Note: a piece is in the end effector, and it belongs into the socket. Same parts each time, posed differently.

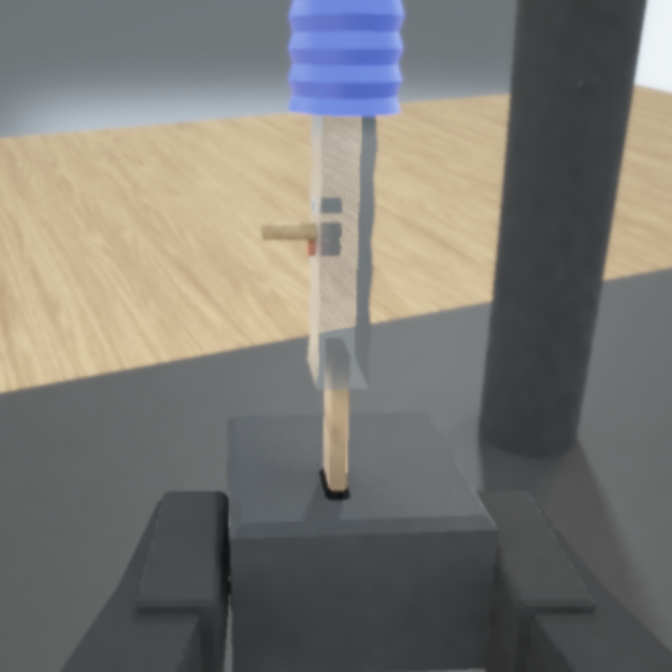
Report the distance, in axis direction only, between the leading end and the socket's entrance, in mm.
1

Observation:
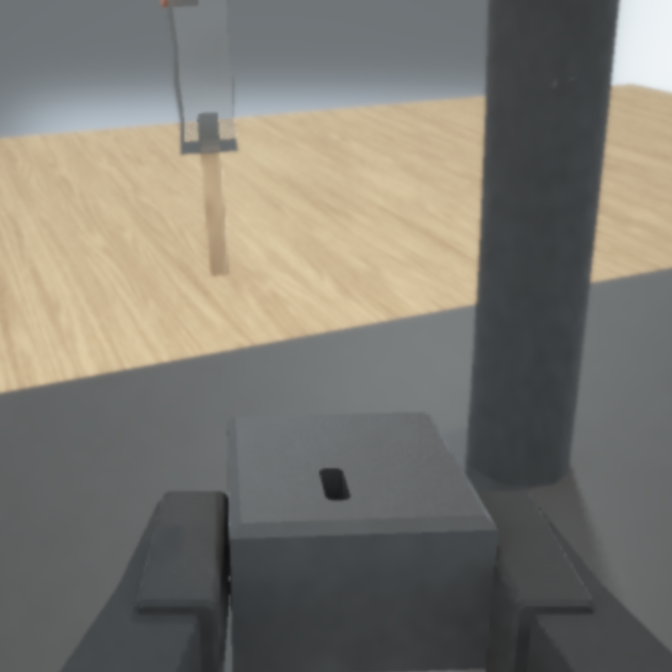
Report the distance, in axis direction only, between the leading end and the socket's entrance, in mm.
26

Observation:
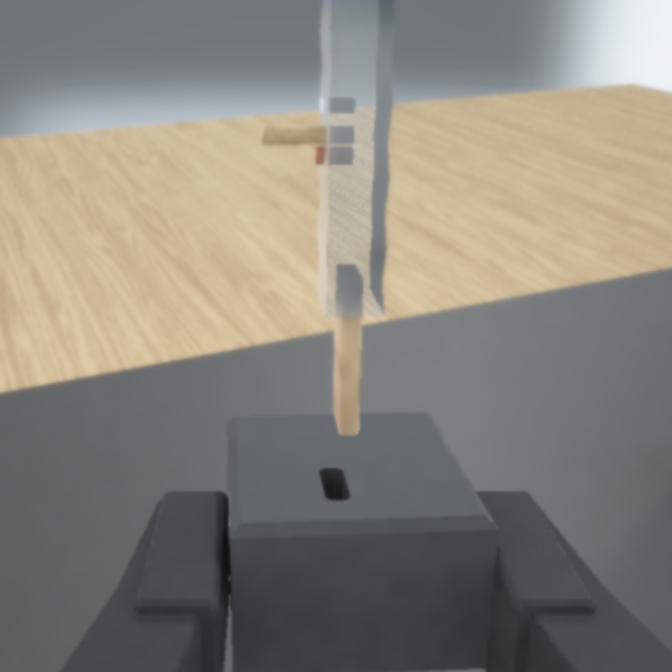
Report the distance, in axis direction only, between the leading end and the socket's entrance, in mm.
12

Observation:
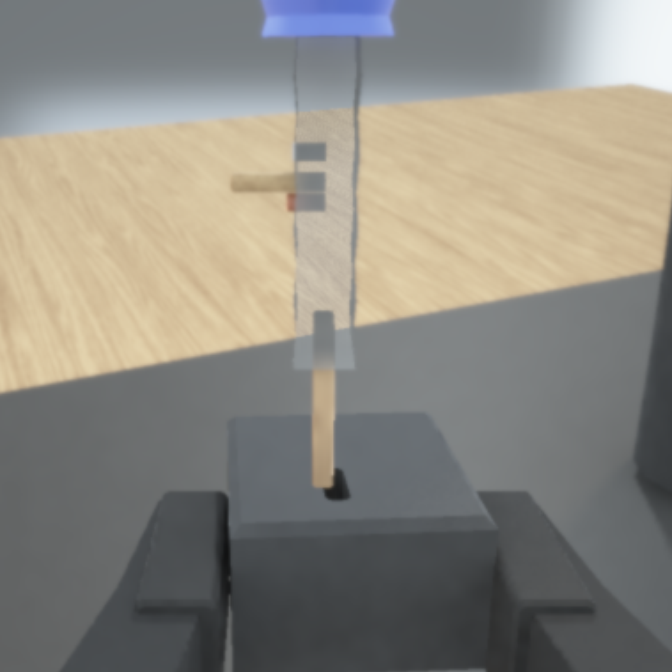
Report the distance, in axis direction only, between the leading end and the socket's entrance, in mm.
8

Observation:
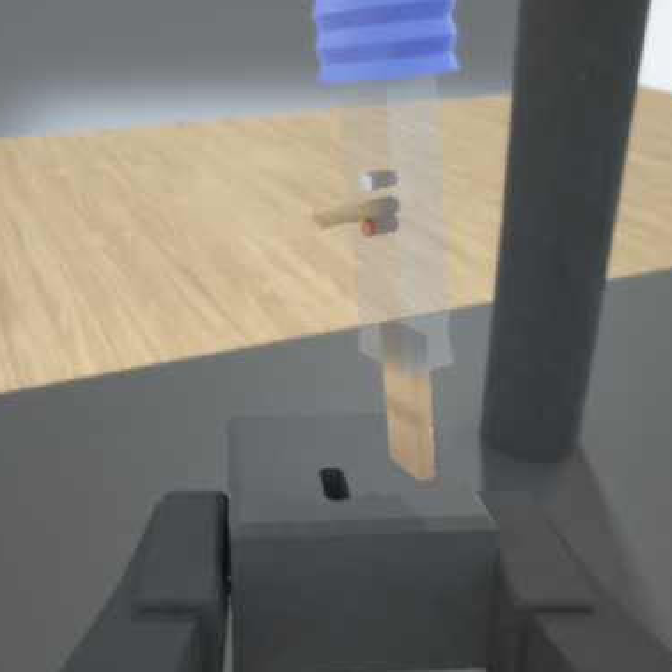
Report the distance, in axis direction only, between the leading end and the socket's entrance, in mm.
5

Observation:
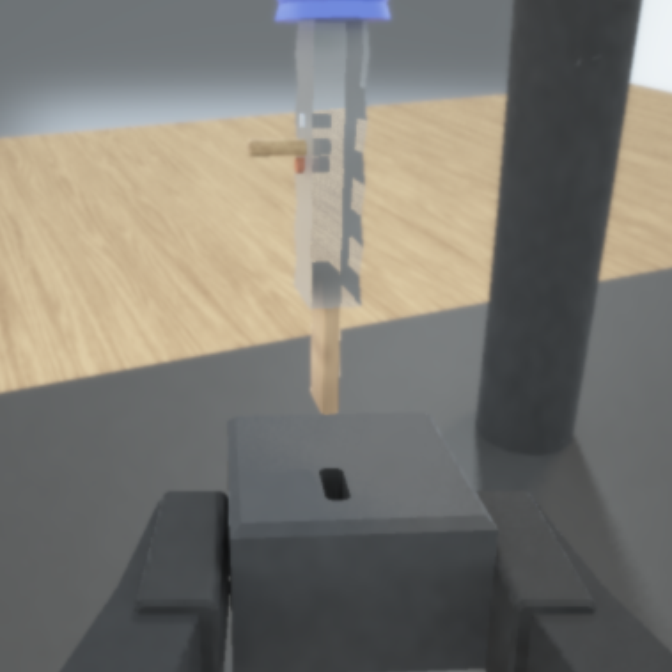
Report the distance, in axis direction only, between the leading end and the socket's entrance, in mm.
10

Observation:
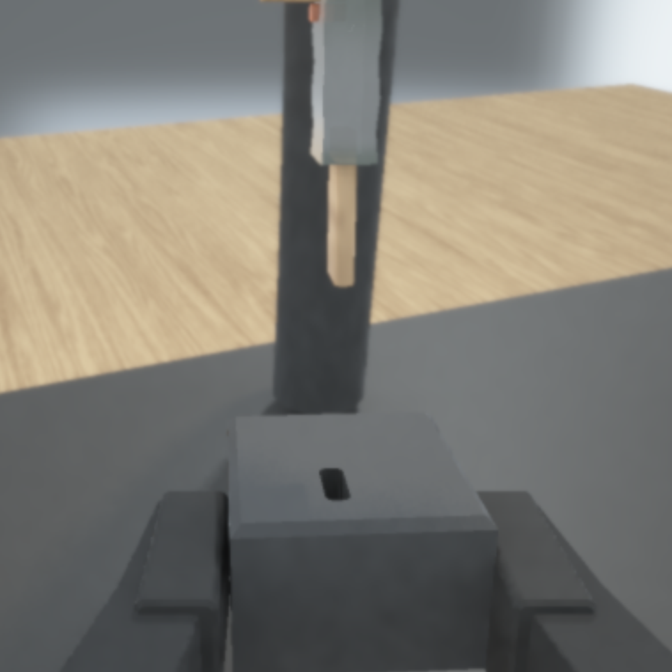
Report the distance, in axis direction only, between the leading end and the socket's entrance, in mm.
25

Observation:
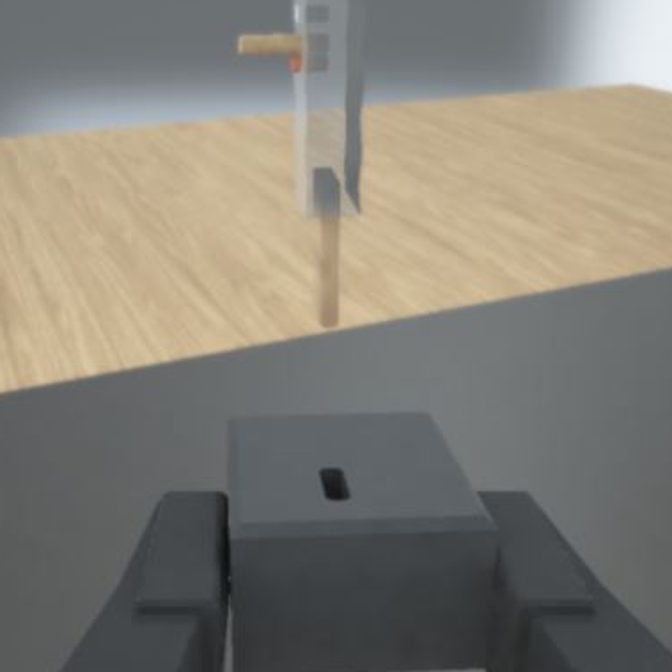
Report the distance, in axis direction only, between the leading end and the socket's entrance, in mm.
20
